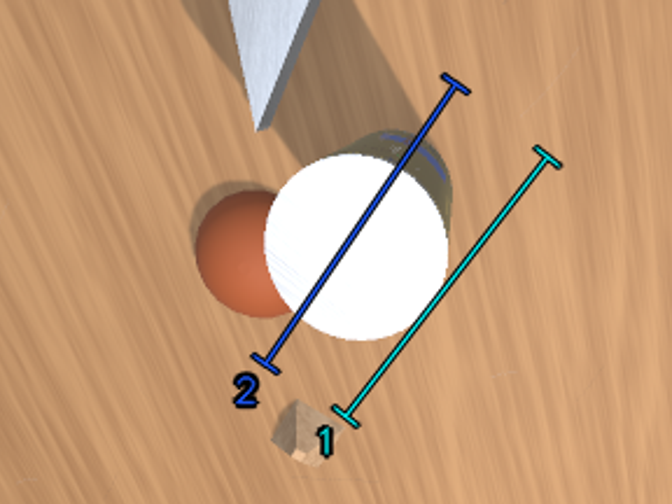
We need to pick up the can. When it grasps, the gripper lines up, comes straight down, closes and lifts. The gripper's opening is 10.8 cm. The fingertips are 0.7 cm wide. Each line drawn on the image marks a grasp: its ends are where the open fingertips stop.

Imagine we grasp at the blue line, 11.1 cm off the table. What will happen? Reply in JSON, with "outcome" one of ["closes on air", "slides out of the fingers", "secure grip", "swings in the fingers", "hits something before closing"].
{"outcome": "secure grip"}
